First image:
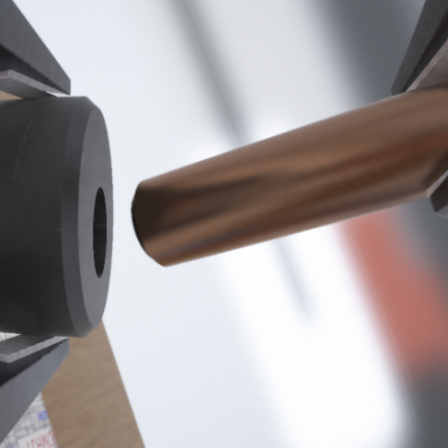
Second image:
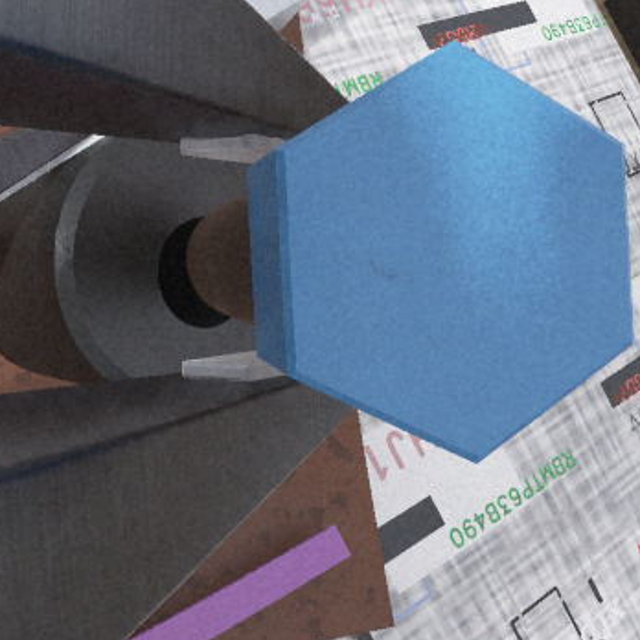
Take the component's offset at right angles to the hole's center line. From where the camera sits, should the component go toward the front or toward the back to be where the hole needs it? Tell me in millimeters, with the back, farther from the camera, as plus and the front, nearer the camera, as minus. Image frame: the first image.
-2 mm
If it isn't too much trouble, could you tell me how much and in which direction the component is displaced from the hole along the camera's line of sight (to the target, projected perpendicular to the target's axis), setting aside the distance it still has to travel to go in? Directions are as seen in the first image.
2 mm away from the camera
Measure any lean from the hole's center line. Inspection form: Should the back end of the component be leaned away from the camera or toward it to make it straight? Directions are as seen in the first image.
The back end should be leaned 24° away from the camera.
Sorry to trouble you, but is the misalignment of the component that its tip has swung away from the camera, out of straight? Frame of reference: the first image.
Yes
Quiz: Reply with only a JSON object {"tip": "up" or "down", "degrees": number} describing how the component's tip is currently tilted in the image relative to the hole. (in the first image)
{"tip": "down", "degrees": 15}
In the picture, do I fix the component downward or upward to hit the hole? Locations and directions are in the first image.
Fix it downward in the picture.
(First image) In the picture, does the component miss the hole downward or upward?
It misses upward in the picture.
